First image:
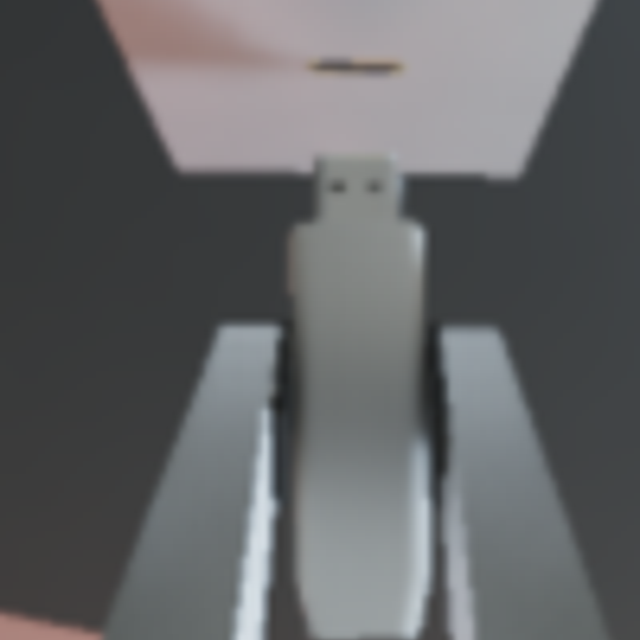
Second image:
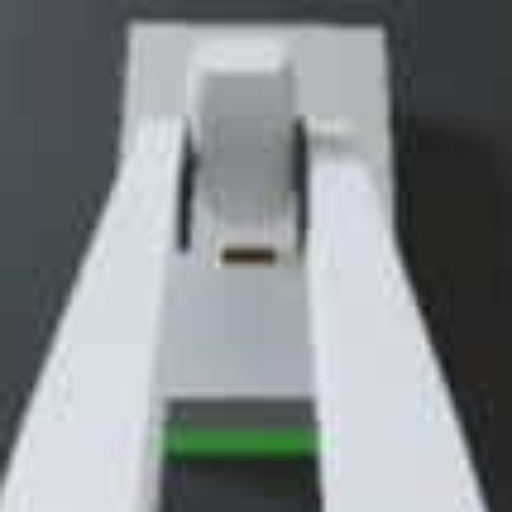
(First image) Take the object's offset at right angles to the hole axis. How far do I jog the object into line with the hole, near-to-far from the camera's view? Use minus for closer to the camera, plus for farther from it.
-2 mm
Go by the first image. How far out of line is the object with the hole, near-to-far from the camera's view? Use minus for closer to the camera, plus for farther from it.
+2 mm
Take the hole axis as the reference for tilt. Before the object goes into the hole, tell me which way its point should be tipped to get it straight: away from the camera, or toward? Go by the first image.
Away
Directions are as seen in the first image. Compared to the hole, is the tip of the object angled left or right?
Left.
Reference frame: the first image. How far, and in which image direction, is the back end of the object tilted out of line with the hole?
1.8° to the right
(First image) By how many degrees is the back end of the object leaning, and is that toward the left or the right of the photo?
1.8°, toward the right.
